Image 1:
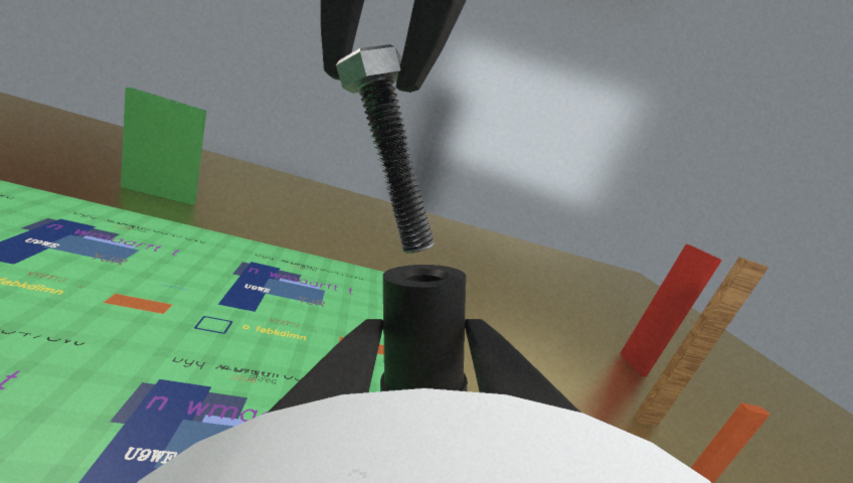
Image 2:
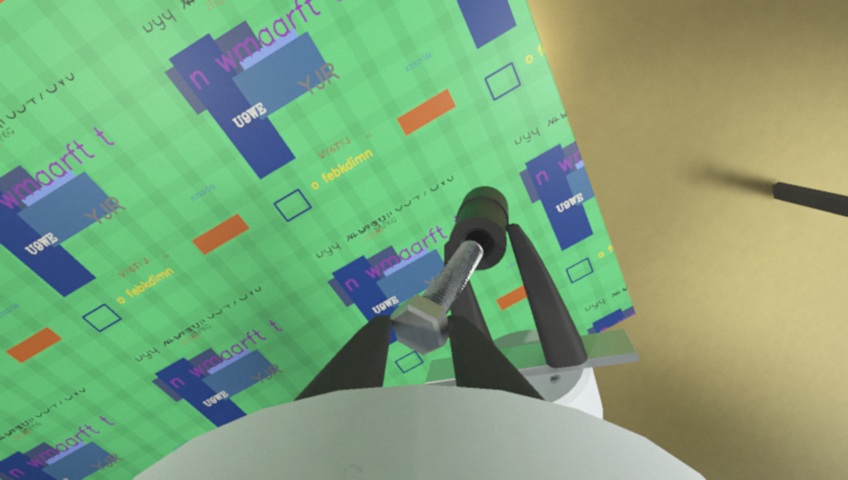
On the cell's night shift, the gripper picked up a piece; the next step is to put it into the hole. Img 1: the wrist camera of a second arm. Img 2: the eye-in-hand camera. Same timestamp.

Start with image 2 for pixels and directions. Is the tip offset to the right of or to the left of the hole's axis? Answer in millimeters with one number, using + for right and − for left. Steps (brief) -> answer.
Tip at (471, 251), hole at (477, 244)
Gap along the axis ≈ 9.5 mm
Pushed straight in, it lands at (473, 244)
Its miss has a component of 3.9 px left
Scale that way ≈ 1.98 px/mm
Offset = 3.9 / 1.98 = 2.0 mm
So: -2.0
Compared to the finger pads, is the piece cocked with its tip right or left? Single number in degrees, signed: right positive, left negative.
25
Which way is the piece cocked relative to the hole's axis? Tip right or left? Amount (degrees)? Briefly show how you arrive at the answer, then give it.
Tip at (471, 251)
50 mm back along its center line: (430, 310)
If it were straight, that would be at (459, 300)
The difference has a component of 27.1 px left
At about 2.74 px/mm, that's 27.1 / 2.74 = 9.9 mm
Its rear end leans asin(9.9 / 50) = 11° that way, so its tip points right
So: Right, 11 degrees
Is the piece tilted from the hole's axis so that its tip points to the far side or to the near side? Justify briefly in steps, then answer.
Tip at (471, 251)
50 mm back along its center line: (430, 310)
If it were straight, that would be at (459, 300)
The difference has a component of 18.5 px to the far side
At about 2.37 px/mm, that's 18.5 / 2.37 = 7.8 mm
Its rear end leans asin(7.8 / 50) = 9° that way, so its tip points to the near side
So: Near side
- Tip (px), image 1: (418, 247)
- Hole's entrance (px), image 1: (424, 274)
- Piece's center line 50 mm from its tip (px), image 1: (380, 100)
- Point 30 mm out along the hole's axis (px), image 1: (424, 188)
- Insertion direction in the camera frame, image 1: [0.00, 0.98, 0.18]
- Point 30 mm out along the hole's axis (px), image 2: (472, 267)
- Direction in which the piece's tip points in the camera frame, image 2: [0.42, -0.42, 0.80]
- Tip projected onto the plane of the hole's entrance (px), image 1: (418, 274)
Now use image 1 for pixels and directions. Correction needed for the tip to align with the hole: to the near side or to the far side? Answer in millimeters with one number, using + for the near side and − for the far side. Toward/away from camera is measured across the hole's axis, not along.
0.6
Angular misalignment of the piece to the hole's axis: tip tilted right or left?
Right
